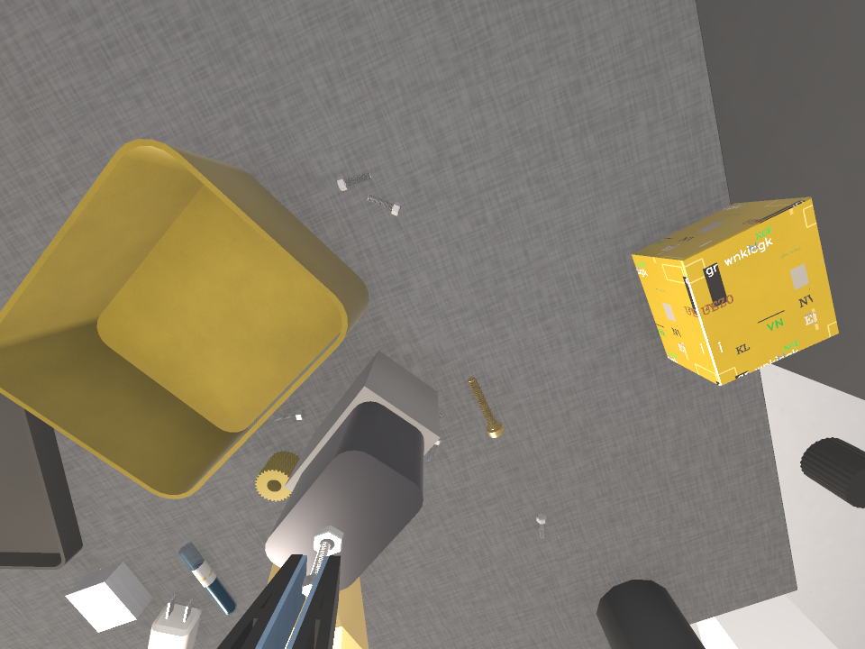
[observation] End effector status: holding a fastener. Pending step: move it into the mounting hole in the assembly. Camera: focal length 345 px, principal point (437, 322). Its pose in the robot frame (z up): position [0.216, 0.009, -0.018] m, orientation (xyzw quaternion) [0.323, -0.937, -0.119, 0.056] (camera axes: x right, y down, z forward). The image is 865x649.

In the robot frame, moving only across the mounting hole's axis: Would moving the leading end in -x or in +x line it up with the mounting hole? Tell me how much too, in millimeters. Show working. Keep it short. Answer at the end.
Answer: Move right ≈ 0.7 mm, along [-0.94, -0.33, 0.00]
Move away from the camera ≈ 0.9 mm, along [-0.33, 0.94, 0.00]
x: 0.7 × -0.94 + 0.9 × -0.33 = -1.0 mm
So: -x, 1.0 mm
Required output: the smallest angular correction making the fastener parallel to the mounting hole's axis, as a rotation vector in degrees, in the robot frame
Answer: [0, 0, 0]
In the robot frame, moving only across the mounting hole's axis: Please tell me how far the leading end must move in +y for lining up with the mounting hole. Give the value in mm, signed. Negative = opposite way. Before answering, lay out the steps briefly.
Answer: Move right ≈ 0.7 mm, along [-0.94, -0.33, 0.00]
Move away from the camera ≈ 0.9 mm, along [-0.33, 0.94, 0.00]
y: 0.7 × -0.33 + 0.9 × 0.94 = 0.6 mm
So: +0.6
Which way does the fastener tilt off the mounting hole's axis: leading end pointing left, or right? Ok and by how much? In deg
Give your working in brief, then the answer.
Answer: Leading end at (325, 544)
10 mm back along its center line: (317, 568)
If it were straight, that would be at (317, 568)
The difference has a component of 0.1 px left
At about 2.65 px/mm, that's 0.1 / 2.65 = 0.0 mm
Its rear end leans asin(0.0 / 10) = 0° that way
So: 0 degrees
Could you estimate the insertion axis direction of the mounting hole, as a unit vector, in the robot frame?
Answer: [0.00, 0.00, -1.00]
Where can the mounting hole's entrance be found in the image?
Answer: (327, 544)
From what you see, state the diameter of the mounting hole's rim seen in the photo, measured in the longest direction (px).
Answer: 13 px
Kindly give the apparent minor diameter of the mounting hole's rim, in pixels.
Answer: 10 px
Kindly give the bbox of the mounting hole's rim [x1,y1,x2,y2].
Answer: [320, 539, 334, 549]
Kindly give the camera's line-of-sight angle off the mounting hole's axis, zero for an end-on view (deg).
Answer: 49 degrees
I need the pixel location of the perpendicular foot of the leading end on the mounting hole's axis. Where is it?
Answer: (326, 547)
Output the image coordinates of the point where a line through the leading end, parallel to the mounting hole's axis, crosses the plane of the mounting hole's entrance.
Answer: (326, 542)
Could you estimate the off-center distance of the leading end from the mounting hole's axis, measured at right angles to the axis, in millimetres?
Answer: 1.2 mm
